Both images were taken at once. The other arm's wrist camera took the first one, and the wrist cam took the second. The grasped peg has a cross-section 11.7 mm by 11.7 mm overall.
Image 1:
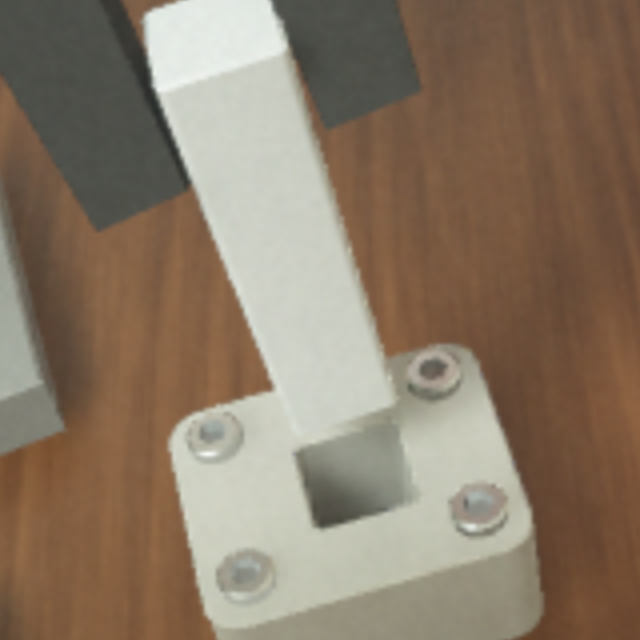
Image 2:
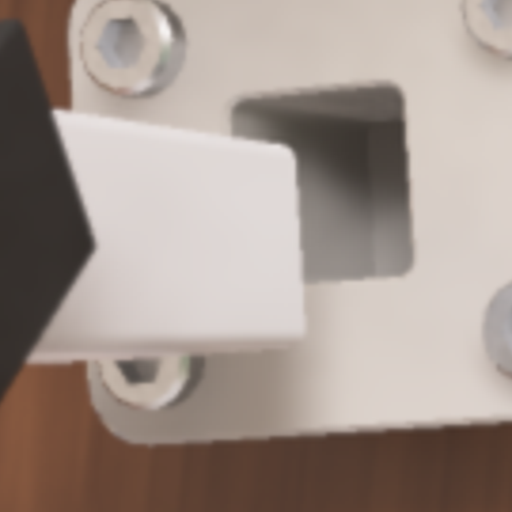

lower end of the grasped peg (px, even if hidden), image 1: [336, 382]
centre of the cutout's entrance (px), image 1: [355, 473]
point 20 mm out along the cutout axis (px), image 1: [327, 360]
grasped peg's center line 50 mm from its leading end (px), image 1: [214, 36]
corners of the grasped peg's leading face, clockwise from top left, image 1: [280, 362], [372, 332], [394, 404], [299, 435]
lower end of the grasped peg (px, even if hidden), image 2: [209, 252]
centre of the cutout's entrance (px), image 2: [317, 187]
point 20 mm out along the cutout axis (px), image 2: [108, 166]
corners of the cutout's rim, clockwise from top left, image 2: [225, 100], [399, 83], [411, 275], [236, 289]
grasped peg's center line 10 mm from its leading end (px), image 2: [106, 247]
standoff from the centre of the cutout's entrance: 10.9 mm
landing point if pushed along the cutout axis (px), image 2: [314, 257]
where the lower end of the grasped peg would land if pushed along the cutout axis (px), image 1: [351, 442]

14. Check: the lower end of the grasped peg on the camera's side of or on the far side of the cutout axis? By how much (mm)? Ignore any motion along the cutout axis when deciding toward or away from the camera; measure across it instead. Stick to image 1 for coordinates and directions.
far side, 4.4 mm

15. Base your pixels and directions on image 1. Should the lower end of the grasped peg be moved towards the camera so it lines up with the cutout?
yes

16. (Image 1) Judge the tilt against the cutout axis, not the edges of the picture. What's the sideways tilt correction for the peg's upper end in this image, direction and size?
Right, 4°

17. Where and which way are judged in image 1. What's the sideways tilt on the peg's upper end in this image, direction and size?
Left, 4°
